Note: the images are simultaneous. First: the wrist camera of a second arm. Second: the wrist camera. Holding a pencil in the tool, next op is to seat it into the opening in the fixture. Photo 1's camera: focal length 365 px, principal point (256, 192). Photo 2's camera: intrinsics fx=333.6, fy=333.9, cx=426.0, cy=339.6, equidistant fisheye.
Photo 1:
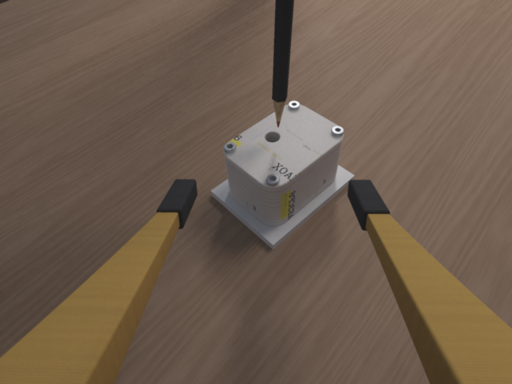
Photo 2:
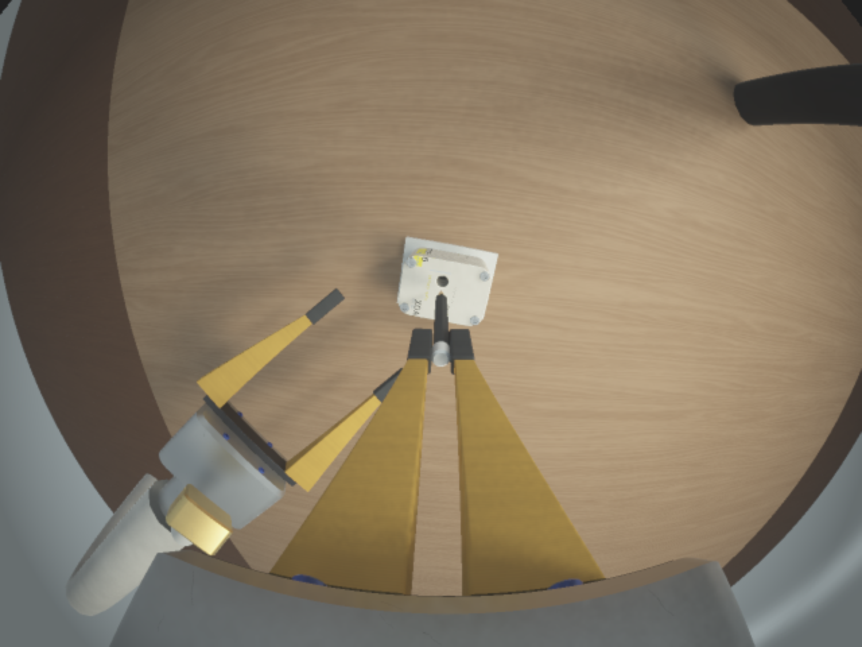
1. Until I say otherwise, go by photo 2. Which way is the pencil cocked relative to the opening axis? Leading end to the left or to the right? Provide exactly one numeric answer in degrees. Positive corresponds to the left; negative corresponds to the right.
3

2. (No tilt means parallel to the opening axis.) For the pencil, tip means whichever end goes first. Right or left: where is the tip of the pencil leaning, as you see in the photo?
left

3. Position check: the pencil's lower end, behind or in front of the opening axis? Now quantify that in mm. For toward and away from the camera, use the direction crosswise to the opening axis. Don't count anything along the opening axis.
Behind, 4 mm

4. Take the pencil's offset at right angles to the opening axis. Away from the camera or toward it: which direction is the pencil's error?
Away from the camera.
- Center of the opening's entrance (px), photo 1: (272, 136)
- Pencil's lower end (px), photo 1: (278, 127)
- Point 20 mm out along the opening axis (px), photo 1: (272, 107)
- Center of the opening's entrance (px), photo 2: (442, 281)
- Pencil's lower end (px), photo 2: (441, 290)
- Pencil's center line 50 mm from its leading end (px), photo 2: (441, 318)
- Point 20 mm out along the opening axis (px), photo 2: (440, 289)
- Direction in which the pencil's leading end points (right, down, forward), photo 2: [0.04, -0.43, 0.90]
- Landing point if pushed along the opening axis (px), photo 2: (441, 287)
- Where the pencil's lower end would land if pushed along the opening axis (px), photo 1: (277, 139)
